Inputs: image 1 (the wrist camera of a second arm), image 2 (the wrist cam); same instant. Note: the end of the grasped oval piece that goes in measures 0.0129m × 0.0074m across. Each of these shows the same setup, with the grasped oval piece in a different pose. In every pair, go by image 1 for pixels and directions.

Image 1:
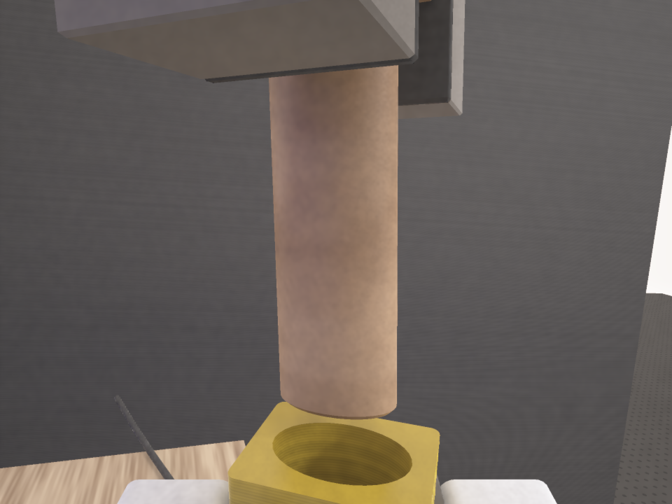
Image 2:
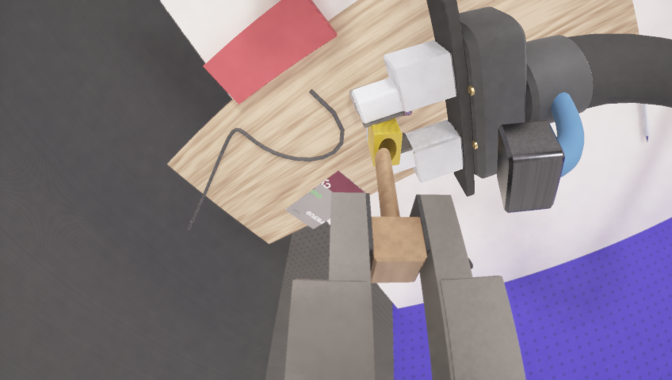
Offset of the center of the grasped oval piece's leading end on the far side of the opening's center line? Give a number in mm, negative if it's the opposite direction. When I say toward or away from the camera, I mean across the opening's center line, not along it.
3.3
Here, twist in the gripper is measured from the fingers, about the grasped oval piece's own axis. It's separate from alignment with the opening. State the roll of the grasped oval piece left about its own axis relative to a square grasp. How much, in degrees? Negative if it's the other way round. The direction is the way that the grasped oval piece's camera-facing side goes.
0
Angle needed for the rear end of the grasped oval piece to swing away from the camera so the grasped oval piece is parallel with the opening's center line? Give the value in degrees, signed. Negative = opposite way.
-5
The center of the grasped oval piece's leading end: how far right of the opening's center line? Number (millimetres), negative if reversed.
-0.5
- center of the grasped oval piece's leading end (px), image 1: (337, 403)
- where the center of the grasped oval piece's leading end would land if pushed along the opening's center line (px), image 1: (336, 431)
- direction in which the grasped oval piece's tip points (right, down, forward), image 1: [0.02, 0.99, 0.16]

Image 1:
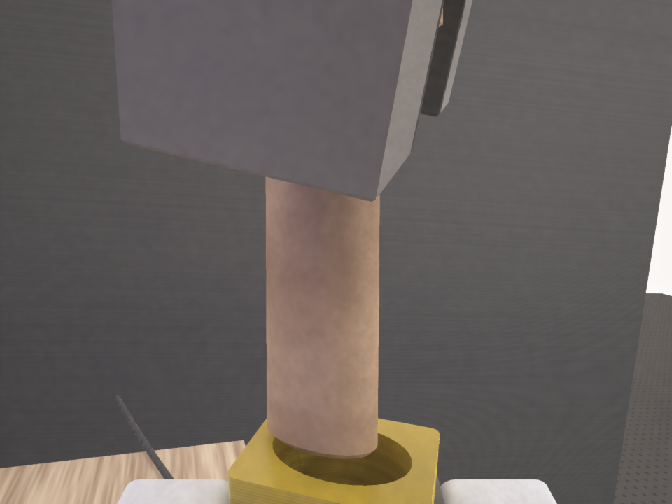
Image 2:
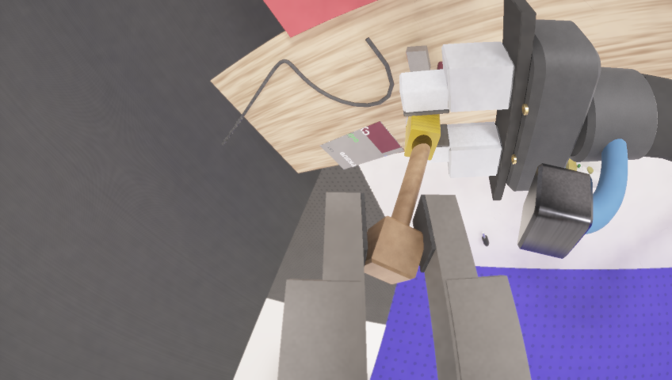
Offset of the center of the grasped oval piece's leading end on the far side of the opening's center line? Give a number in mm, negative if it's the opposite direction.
0.5
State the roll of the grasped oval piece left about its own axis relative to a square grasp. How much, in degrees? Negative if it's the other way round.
16
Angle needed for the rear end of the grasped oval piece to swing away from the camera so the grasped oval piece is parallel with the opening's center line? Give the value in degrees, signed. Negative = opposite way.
-11
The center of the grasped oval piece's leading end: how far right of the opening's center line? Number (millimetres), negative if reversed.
-2.2
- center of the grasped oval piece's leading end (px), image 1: (319, 439)
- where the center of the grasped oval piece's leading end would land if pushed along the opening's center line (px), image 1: (319, 447)
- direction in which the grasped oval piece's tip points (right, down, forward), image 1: [0.00, 1.00, 0.06]

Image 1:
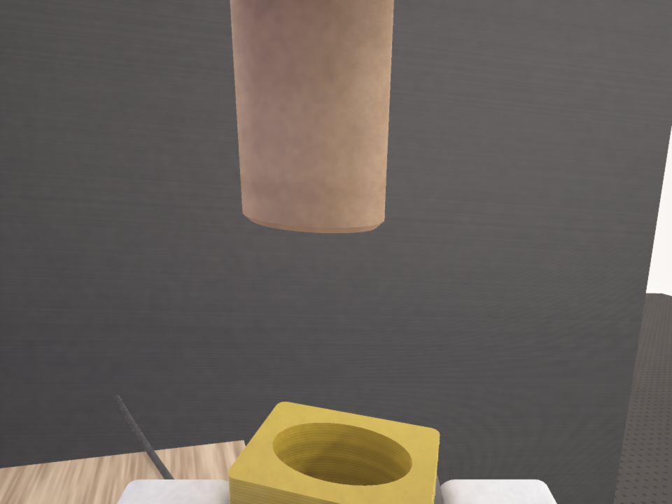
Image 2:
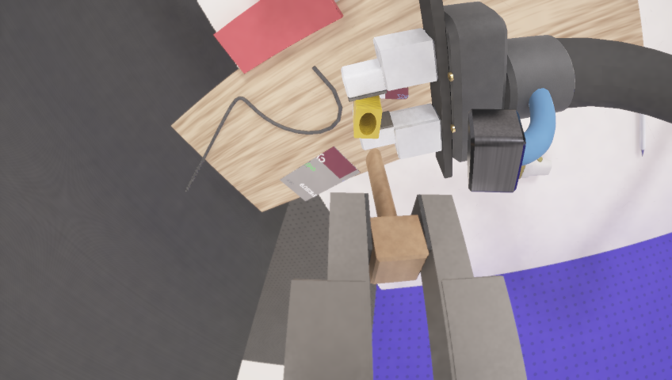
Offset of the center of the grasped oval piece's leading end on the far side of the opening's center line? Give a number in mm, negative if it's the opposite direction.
-0.6
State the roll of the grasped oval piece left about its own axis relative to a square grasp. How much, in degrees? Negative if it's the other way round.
0
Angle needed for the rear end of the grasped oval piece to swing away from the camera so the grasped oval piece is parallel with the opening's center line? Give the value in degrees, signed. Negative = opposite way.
5
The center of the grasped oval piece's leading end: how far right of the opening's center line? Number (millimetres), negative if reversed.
-3.0
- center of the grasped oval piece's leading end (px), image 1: (311, 222)
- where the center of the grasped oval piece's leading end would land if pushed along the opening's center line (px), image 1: (310, 454)
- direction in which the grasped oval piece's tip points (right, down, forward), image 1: [-0.01, 0.94, 0.33]

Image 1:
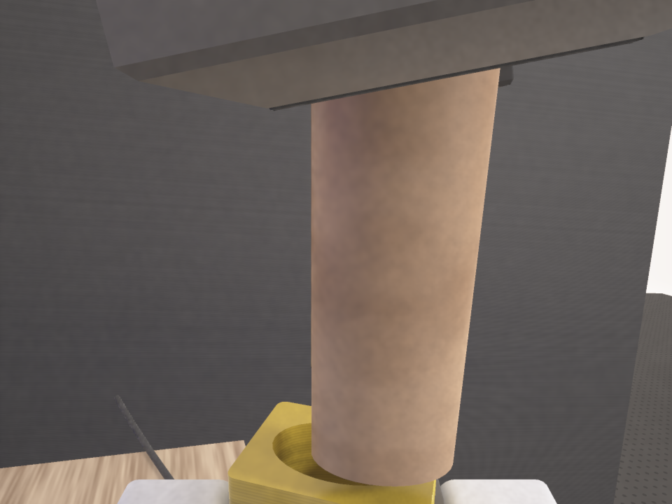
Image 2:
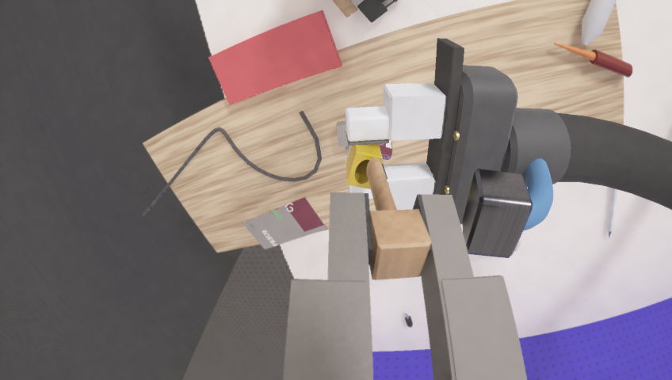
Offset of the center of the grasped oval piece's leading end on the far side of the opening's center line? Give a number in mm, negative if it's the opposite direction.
-4.2
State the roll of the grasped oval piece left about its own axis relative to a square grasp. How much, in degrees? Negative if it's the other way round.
0
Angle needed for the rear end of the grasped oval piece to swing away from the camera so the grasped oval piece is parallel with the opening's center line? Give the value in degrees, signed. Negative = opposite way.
4
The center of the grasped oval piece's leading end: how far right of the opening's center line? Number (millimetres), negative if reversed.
3.9
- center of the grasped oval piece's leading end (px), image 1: (381, 459)
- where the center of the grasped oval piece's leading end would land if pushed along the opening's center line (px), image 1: (379, 482)
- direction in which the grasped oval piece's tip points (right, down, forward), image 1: [-0.02, 0.95, 0.32]

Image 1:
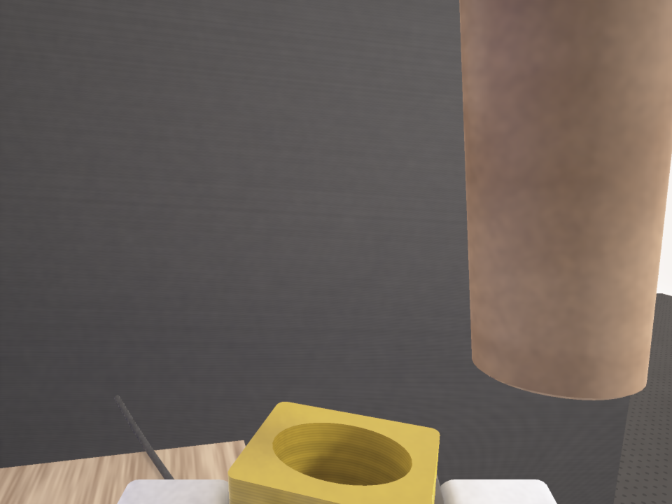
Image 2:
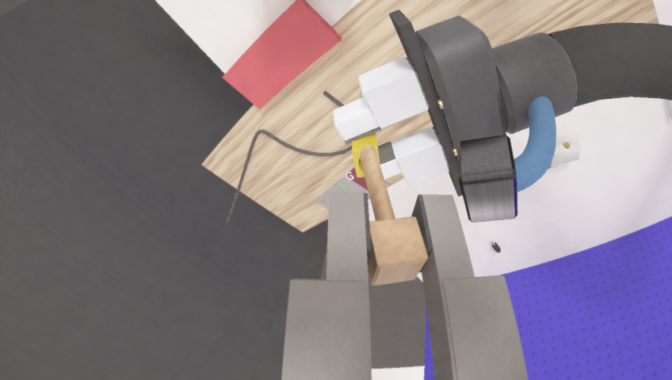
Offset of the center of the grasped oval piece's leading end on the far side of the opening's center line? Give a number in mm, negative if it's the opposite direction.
-2.3
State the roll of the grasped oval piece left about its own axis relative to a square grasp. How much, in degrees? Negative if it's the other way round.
0
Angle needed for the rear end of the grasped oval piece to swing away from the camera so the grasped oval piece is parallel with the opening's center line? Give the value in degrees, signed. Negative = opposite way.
7
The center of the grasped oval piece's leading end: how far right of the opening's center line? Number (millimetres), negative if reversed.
18.2
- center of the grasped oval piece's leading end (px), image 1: (552, 373)
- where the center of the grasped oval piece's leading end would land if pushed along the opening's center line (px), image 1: (533, 502)
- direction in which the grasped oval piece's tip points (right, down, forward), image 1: [0.13, 0.94, 0.33]

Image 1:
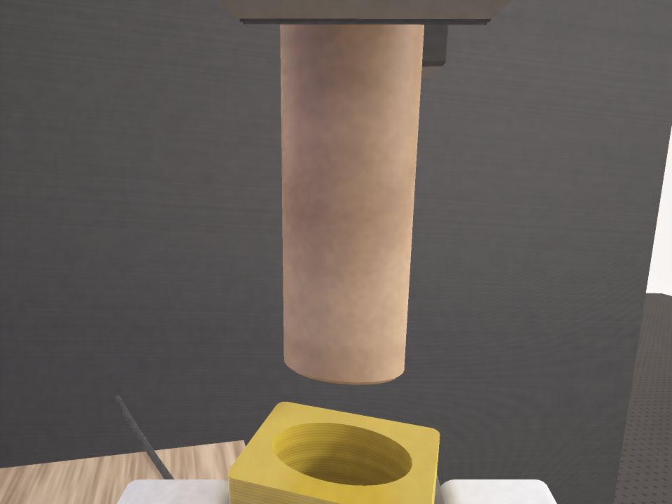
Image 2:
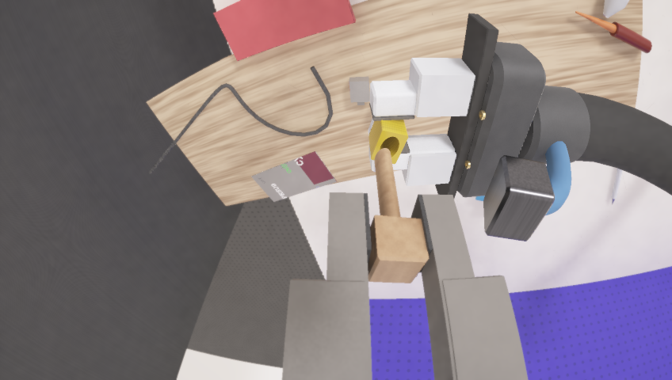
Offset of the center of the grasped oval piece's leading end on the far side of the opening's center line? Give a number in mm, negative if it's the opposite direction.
4.1
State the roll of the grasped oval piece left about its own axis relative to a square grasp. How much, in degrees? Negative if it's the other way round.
6
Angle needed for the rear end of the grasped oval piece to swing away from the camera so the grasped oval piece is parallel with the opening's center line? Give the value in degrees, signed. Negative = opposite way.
0
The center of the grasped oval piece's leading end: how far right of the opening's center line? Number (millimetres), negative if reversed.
0.1
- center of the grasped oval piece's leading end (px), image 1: (343, 369)
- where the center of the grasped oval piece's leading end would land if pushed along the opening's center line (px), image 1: (341, 426)
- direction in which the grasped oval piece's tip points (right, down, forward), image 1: [-0.02, 0.97, 0.25]
